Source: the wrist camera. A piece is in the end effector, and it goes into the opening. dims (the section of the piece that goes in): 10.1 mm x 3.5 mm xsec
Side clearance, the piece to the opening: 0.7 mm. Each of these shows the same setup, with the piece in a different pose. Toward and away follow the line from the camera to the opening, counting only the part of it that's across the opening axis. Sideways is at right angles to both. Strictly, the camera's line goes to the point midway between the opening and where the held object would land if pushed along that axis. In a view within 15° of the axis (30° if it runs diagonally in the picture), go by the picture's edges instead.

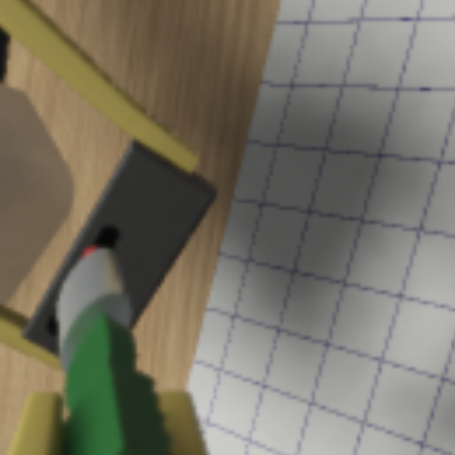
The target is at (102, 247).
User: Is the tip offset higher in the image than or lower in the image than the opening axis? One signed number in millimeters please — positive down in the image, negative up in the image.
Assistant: -1.2
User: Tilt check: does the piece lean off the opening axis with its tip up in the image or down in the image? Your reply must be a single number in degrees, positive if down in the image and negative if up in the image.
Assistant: -4
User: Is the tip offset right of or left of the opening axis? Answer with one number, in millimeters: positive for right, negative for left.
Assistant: -1.4
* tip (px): (85, 268)
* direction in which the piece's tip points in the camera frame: [-0.11, -0.47, 0.88]

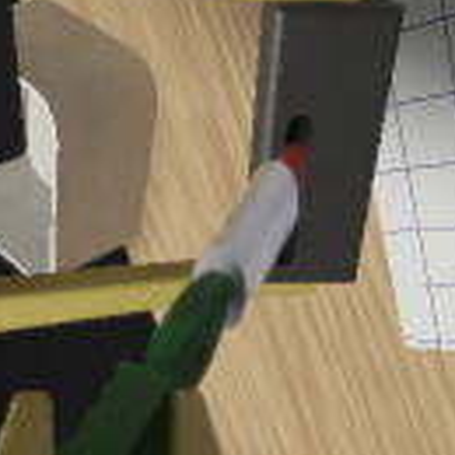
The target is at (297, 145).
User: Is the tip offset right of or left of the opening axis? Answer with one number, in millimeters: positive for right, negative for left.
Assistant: -2.4
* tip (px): (294, 168)
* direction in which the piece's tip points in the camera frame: [0.43, -0.70, 0.57]

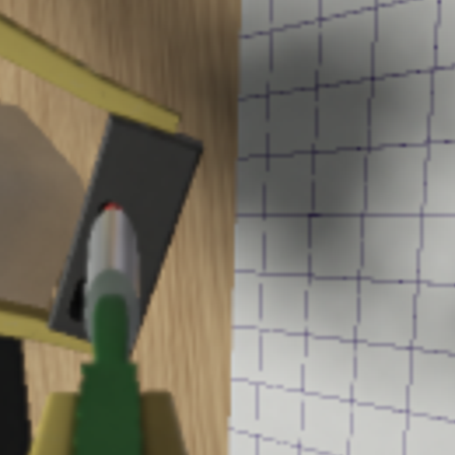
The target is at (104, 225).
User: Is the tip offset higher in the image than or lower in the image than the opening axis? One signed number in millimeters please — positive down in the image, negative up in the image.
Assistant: -6.2
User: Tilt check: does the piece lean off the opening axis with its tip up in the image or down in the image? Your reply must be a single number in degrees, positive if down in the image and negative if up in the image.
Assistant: -11
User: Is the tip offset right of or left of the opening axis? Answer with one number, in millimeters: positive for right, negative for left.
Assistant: 4.2
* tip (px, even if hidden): (113, 227)
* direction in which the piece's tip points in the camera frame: [-0.03, -0.58, 0.81]

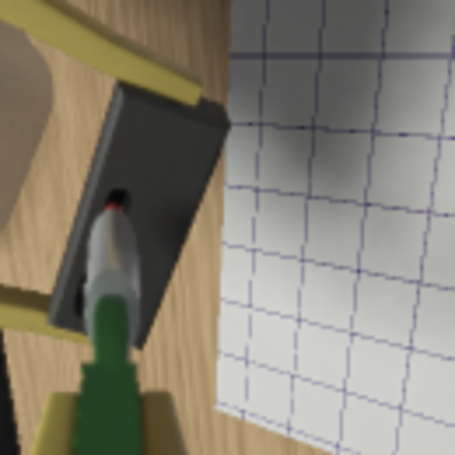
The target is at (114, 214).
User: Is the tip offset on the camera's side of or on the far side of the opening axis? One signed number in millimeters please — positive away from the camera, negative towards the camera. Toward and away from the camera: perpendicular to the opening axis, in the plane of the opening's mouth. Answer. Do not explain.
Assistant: 0.2
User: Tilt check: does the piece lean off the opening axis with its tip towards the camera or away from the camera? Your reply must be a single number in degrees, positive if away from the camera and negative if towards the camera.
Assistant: 0
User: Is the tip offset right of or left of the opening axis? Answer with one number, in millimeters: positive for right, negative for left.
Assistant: 0.0
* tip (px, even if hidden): (113, 227)
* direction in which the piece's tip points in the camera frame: [-0.03, -0.58, 0.81]

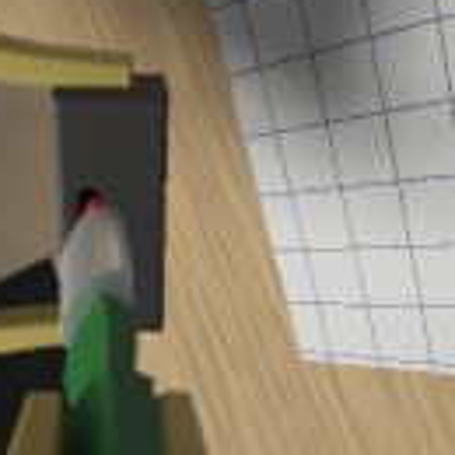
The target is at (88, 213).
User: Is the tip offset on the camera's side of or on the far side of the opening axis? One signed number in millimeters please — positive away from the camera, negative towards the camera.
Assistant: -3.1
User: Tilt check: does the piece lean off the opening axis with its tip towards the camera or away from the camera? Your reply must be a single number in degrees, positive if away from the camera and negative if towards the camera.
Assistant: -1
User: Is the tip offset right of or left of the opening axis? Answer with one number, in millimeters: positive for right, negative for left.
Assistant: 0.2
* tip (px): (89, 219)
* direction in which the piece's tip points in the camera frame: [-0.09, -0.60, 0.79]

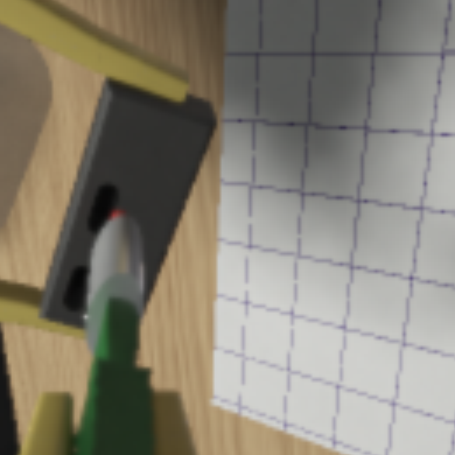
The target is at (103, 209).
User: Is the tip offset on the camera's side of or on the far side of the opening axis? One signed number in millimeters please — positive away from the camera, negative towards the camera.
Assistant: 0.9
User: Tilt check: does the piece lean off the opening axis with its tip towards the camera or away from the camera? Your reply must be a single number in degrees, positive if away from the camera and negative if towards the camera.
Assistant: 1
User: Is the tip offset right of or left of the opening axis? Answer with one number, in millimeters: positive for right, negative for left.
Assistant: 2.8
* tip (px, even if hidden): (116, 233)
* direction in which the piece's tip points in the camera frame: [-0.02, -0.57, 0.82]

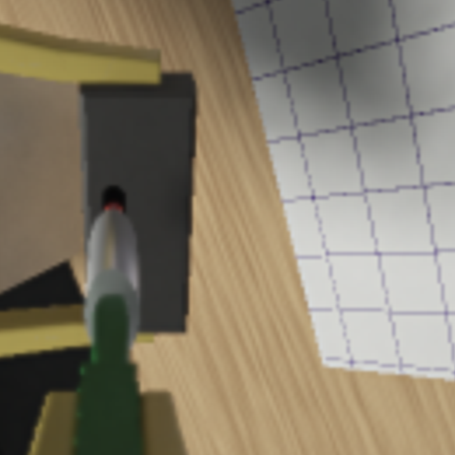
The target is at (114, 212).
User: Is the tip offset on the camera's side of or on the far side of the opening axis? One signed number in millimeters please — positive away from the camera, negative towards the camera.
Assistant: 0.0
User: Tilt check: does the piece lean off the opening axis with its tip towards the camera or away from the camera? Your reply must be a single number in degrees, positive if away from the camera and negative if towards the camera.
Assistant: 0
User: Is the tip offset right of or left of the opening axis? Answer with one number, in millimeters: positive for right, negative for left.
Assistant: 0.0
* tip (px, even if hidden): (113, 227)
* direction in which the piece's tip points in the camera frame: [-0.03, -0.58, 0.81]

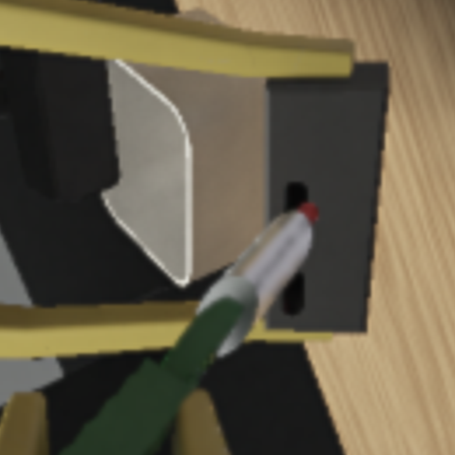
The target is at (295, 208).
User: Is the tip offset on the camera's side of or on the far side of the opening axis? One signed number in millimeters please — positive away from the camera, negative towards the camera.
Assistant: -2.7
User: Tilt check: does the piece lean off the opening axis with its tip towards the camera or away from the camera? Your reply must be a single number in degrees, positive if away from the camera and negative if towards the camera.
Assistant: -3
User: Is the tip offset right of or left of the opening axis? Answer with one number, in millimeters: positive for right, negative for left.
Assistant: 1.8
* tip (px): (301, 224)
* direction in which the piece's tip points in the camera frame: [0.47, -0.56, 0.68]
